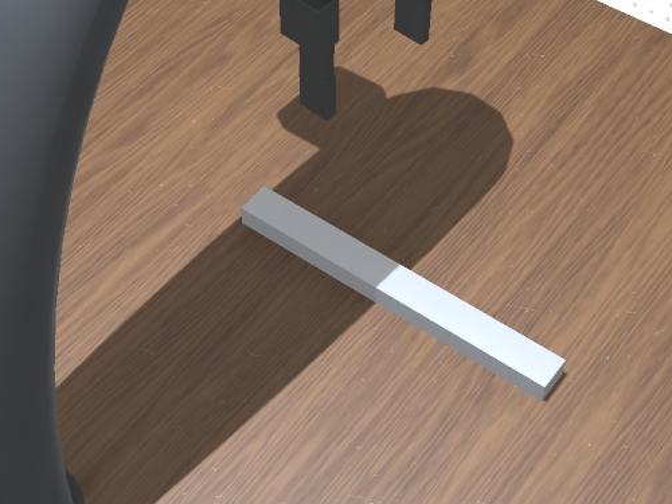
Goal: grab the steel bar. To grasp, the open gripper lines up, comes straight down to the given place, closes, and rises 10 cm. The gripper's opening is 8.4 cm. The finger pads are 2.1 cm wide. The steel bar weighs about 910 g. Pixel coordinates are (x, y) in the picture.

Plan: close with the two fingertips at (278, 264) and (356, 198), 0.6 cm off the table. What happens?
It swings in the fingers, since they grip too far from its center of mass.
